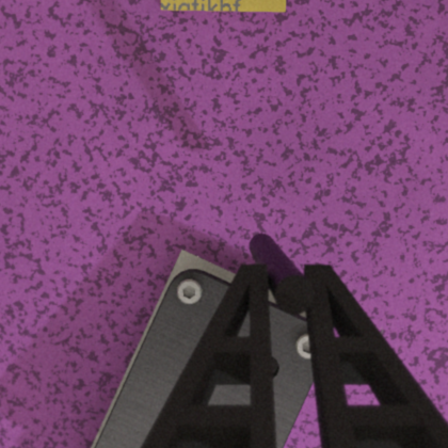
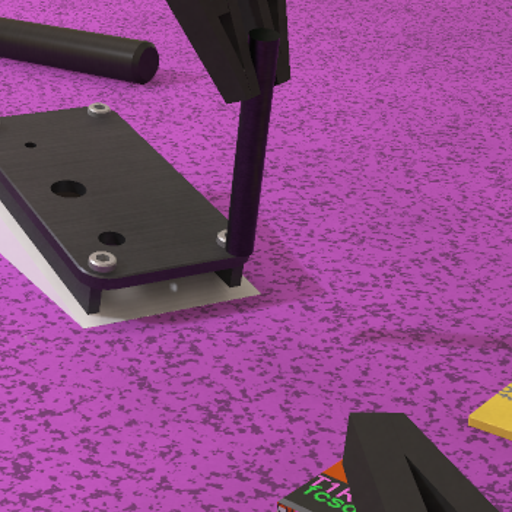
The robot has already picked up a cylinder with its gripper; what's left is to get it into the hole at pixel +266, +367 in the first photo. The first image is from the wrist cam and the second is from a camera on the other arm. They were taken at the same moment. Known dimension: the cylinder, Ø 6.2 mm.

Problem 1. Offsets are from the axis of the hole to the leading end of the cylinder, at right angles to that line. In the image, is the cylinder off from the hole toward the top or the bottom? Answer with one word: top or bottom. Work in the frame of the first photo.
top
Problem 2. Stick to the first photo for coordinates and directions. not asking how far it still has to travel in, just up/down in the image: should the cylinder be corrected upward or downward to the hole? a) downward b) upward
a
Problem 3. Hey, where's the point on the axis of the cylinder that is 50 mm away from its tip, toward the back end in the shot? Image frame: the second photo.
[263, 37]
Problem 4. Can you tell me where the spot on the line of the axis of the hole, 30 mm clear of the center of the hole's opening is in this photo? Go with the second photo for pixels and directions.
[123, 123]
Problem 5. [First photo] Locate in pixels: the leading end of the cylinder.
[261, 246]
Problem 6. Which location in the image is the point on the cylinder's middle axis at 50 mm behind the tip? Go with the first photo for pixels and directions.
[293, 293]
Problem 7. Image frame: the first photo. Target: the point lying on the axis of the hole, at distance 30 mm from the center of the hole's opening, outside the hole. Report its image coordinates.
[271, 418]
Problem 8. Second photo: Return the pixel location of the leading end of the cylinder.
[239, 248]
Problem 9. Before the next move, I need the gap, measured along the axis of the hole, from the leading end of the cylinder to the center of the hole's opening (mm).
12 mm
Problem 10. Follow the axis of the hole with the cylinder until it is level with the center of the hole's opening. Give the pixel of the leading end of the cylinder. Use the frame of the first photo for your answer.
[260, 239]
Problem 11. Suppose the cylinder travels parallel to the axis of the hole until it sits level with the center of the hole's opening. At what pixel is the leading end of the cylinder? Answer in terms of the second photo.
[231, 294]
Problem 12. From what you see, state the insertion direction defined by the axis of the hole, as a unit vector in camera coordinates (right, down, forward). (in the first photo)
[0.00, 0.01, 1.00]
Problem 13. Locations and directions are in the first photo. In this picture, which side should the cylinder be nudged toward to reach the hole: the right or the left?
It should be nudged toward the right.
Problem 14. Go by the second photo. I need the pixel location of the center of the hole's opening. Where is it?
[111, 238]
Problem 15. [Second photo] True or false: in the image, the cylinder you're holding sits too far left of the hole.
False
